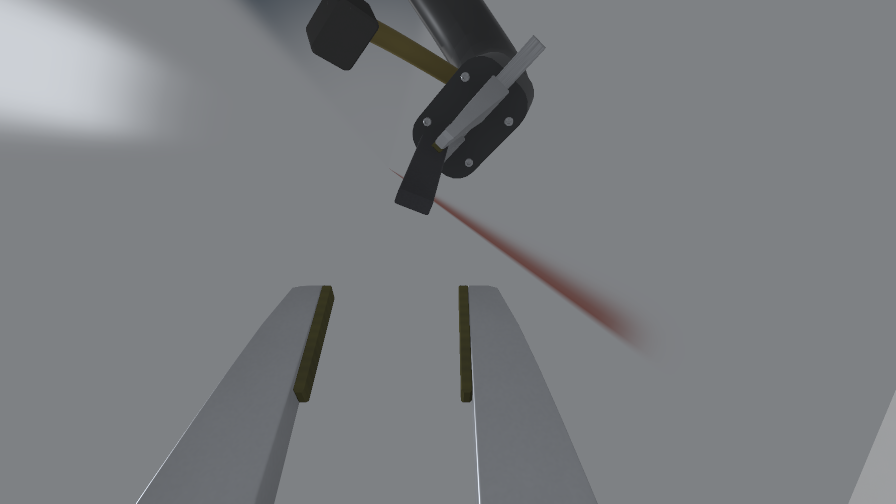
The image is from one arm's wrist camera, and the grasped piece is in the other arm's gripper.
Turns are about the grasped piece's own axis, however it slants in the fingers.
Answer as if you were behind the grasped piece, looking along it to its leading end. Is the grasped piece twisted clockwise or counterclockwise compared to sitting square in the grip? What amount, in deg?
19 degrees clockwise
